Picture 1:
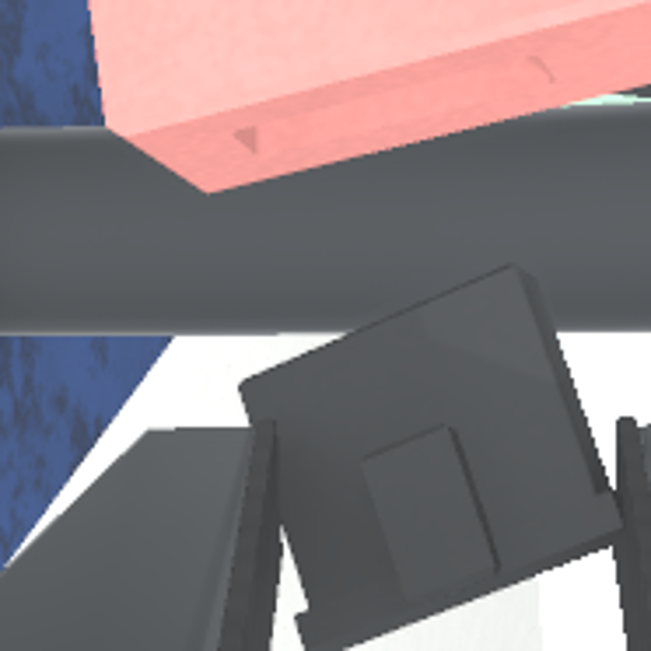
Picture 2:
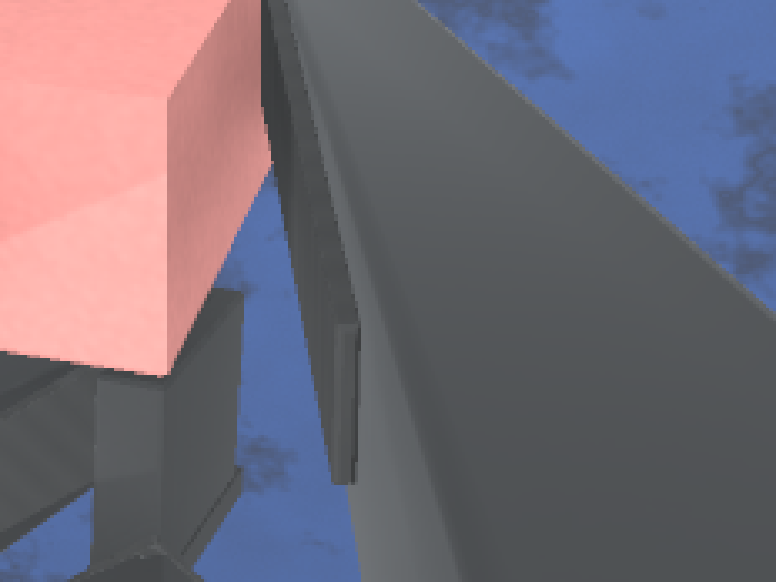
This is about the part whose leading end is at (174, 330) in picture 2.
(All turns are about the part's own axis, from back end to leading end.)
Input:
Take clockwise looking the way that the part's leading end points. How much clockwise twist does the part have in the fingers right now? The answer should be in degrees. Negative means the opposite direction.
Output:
-20

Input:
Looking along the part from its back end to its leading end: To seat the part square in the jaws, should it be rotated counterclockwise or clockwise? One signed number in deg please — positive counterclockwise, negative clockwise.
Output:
-20
